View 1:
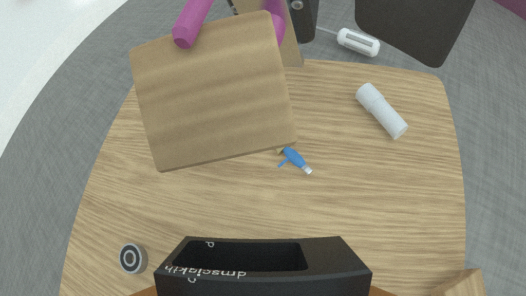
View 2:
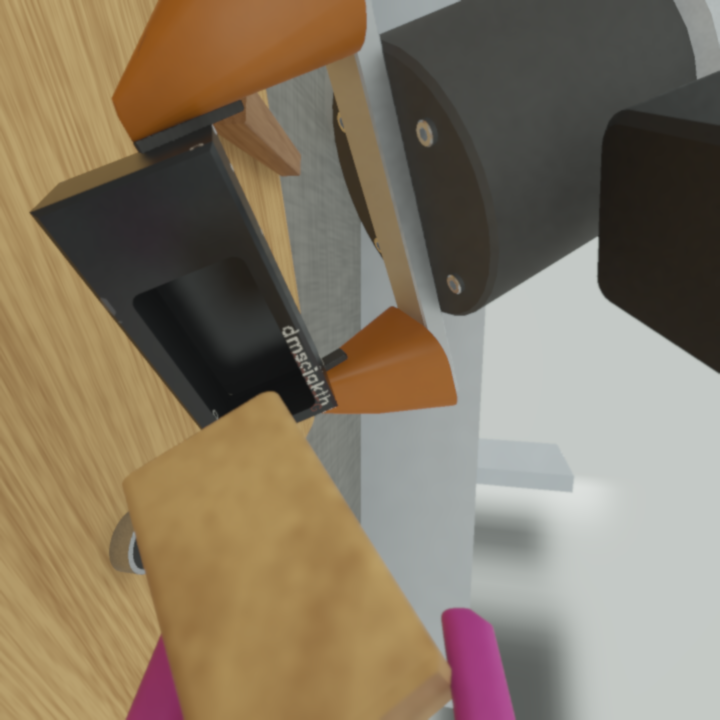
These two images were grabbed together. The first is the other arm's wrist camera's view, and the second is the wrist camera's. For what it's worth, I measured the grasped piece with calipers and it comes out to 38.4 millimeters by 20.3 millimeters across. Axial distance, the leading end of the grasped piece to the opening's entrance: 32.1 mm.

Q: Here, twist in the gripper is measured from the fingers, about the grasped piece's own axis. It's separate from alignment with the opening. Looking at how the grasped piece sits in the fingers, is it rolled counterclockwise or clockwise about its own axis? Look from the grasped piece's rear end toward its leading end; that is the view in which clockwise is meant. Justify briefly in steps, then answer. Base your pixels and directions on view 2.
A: Across its leading end, its midline runs from [201, 528] to [309, 457]
Square in the fingers, that would run from [196, 522] to [312, 464]
So it's rolled about 13° counterclockwise
Answer: counterclockwise
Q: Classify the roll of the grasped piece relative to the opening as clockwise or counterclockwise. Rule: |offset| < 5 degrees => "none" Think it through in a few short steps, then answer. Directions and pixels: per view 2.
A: Across its leading end, its midline runs from [201, 528] to [309, 457]
Matched to the opening, that would run from [201, 528] to [309, 457]
So it's rolled about 0°
Answer: none
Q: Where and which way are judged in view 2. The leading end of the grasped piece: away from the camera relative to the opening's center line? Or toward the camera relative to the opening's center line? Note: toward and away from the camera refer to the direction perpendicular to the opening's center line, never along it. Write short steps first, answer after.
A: View 2: leading end at [257, 491], opening at [235, 359]
View 1: leading end at [228, 151], opening at [240, 255]
Let g be the gap along the axis, d the offset away from view 2's camera, and s the offset to the right in view 2
s ≈ 1.4 mm
In view 2 it looks 20.1 mm out along the axis: 0.55 g + 0.83 d - 0.01 s = 20.1
In view 1 it looks 28.9 mm out along the axis: 0.9 g + 0.2 d - 0.39 s = 28.9
Solving: g = 32.1 mm, d = 3.0 mm
Answer: away
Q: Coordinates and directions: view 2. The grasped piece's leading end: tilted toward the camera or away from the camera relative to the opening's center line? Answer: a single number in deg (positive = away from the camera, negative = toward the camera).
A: -7
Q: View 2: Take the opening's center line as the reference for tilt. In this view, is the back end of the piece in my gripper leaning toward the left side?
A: No
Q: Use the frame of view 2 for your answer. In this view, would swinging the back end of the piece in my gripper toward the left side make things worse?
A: No
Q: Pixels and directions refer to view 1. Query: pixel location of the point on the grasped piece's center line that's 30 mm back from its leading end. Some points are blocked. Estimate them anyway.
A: [204, 49]
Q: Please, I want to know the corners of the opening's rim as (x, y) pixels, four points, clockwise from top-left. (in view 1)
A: [190, 239], [298, 241], [309, 270], [169, 265]
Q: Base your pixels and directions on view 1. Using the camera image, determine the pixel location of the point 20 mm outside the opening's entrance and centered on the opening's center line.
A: [239, 192]
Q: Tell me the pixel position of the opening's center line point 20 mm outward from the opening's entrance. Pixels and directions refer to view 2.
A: [241, 425]
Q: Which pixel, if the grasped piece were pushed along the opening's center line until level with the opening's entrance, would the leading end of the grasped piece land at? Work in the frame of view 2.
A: [244, 370]
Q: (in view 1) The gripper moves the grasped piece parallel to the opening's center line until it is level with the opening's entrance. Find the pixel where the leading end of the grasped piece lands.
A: [230, 255]
